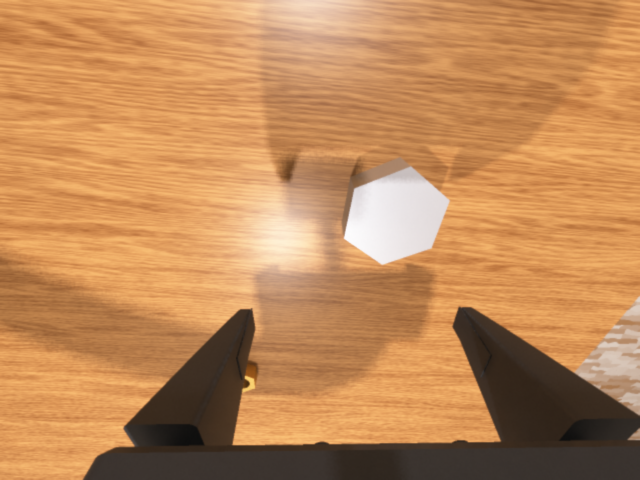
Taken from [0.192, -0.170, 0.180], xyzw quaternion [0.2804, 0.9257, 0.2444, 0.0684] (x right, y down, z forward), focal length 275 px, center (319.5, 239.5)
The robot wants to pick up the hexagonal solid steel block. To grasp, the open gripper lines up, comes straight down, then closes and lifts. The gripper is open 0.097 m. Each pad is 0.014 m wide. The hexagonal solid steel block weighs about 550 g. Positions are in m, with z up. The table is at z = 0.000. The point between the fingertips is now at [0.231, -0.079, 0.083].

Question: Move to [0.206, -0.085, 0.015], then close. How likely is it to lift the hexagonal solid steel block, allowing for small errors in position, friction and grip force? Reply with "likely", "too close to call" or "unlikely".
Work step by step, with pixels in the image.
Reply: Open fingertips: [298, 221] and [443, 220]
Their height above the table: 0.015 m
Way in: clear.
The fingers overlap it by 0.009 m from their tips.
Width at the pads: 0.060 m
Once gripped, the pads press on it about 5° from head-on.
Weight: about 550 g
Center of mass: [390, 212], 0.004 m horizontally from the middle of where it's gripped
The pads can hold that.
Answer: likely
